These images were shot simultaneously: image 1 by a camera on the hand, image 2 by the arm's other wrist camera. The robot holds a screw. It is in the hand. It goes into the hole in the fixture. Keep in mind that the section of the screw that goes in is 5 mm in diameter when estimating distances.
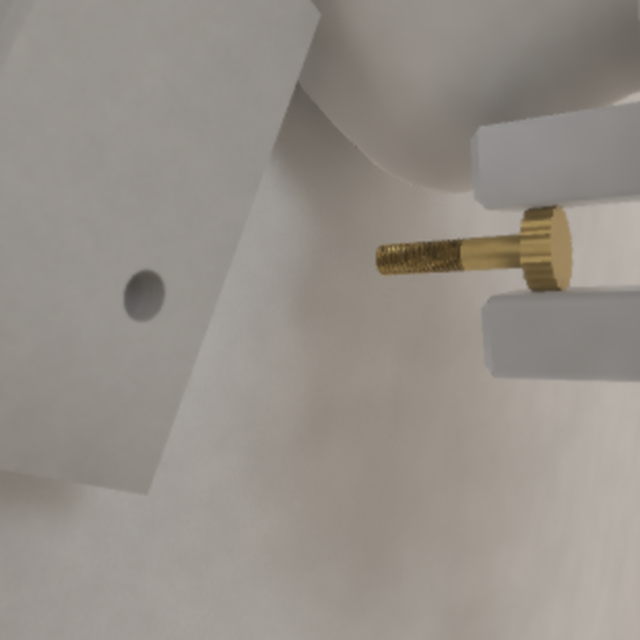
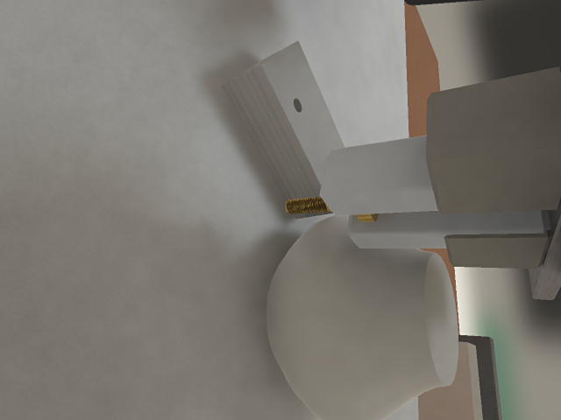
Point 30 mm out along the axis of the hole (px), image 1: [393, 338]
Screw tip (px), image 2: [288, 206]

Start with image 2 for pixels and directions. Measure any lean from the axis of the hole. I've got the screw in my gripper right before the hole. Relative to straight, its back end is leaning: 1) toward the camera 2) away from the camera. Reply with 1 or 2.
2

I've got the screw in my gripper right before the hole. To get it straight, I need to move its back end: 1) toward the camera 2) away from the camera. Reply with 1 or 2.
1
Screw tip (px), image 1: [382, 260]
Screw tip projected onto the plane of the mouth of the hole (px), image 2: [281, 208]
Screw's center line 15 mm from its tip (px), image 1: [472, 254]

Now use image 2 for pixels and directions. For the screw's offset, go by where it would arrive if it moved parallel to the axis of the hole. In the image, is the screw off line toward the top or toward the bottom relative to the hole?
Toward the bottom

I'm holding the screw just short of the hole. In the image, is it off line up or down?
down
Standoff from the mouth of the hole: 3 mm
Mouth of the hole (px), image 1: [144, 295]
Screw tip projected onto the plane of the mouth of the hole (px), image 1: [365, 258]
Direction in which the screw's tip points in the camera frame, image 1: [-0.87, 0.05, 0.49]
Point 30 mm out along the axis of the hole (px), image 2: [370, 76]

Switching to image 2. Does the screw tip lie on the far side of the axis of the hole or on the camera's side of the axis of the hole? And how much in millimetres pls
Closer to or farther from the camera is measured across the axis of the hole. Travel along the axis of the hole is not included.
30 mm to the camera's side

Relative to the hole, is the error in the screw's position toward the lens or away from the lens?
Toward the lens
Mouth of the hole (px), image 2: [297, 105]

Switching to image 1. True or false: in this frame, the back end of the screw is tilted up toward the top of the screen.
True

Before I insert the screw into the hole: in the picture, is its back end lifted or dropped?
Lifted
